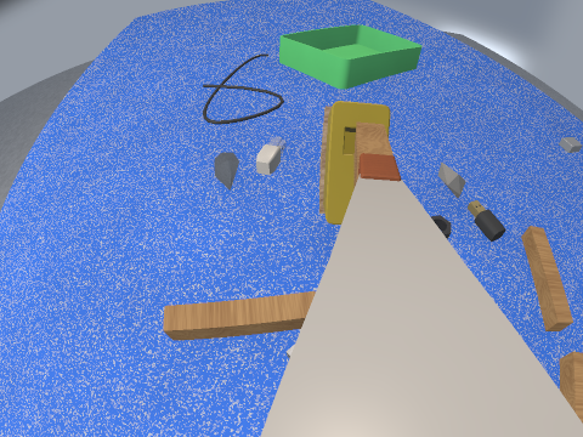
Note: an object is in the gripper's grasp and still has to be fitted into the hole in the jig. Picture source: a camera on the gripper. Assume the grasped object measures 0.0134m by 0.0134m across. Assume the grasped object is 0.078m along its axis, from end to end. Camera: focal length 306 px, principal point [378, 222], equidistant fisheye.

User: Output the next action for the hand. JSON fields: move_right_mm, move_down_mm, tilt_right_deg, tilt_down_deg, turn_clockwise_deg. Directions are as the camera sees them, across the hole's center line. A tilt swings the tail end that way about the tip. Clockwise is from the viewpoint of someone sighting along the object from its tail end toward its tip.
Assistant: {"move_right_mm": -4.9, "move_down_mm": 2.7, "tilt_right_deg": 7, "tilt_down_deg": -20, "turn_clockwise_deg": 1}
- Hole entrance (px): [358, 141]
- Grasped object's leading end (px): [368, 135]
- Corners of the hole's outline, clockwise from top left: [345, 127], [372, 129], [370, 155], [343, 153]
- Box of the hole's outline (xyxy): [343, 127, 372, 155]
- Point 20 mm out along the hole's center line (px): [364, 140]
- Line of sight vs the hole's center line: 8 degrees
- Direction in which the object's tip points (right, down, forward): [-0.07, -0.56, 0.83]

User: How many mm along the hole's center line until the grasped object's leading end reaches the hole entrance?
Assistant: Can't tell exactly when looking along the axis: about 0 to 7 mm. A side view would settle it.
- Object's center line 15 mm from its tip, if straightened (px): [374, 134]
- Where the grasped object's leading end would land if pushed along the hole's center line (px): [367, 136]
